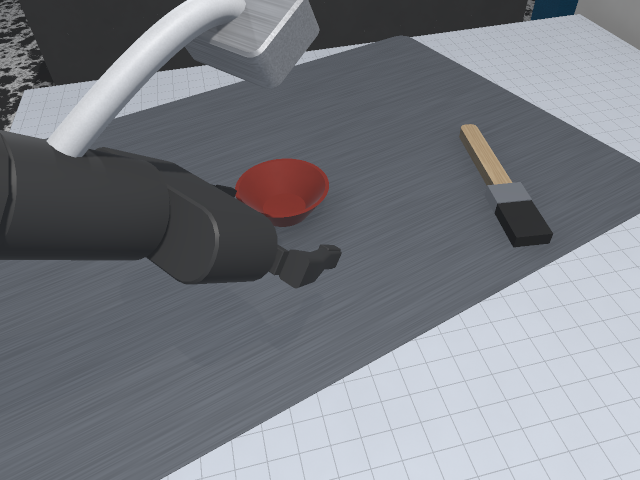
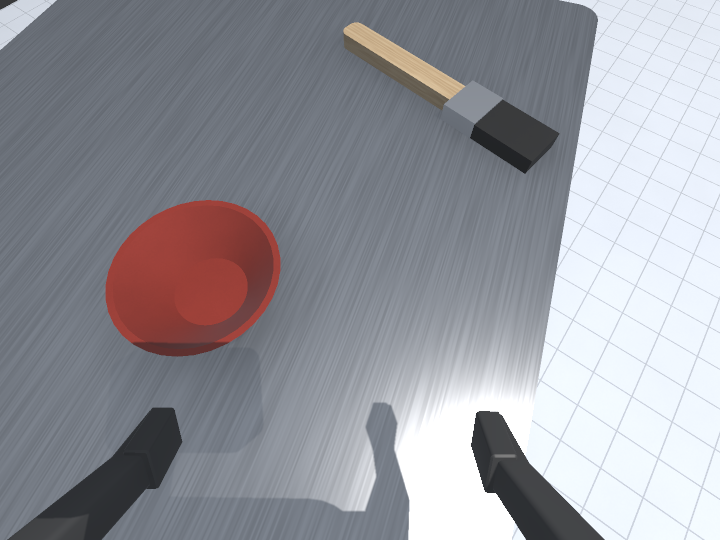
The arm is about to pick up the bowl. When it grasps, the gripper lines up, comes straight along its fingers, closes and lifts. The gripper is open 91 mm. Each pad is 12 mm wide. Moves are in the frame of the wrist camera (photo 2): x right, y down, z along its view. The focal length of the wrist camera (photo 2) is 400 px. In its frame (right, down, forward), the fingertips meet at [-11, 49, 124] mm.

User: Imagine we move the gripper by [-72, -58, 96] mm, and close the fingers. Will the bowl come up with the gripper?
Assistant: Yes.

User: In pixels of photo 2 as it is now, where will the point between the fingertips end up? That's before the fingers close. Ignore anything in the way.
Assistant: [209, 253]

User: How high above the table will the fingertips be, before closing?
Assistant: 16 mm

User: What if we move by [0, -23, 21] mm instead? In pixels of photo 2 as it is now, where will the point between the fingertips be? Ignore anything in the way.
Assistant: [330, 341]

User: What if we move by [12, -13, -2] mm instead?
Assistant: [363, 386]
